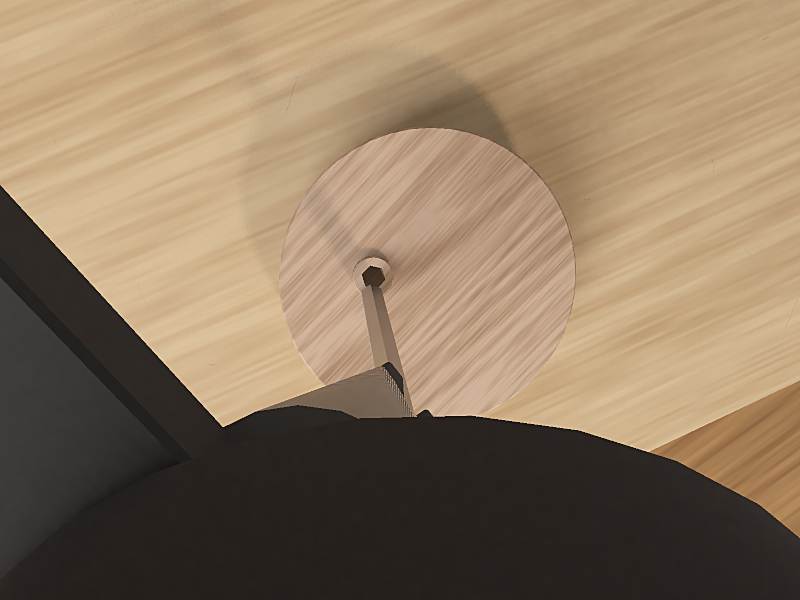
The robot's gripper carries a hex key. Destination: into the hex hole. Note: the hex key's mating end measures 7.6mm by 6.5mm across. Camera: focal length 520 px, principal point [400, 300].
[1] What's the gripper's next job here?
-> Swing the hex key's rear end 17° up in the image, pivoting on its tip. Turn it 9° counterclockwise, as seen from its rear end. Move the hex key 0.7 mm right and 5.5 mm up in the image. Then push it straight in.
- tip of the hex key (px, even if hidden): [371, 294]
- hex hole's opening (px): [373, 277]
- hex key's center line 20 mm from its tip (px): [377, 322]
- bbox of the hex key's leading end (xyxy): [362, 285, 380, 302]
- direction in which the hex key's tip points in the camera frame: [-0.14, -0.42, 0.90]
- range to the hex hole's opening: 17.1 cm

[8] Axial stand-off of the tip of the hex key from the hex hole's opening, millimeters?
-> Hard to tell from nearly end-on: roughly 0 to 17 mm. A side view would settle it.
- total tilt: 17°
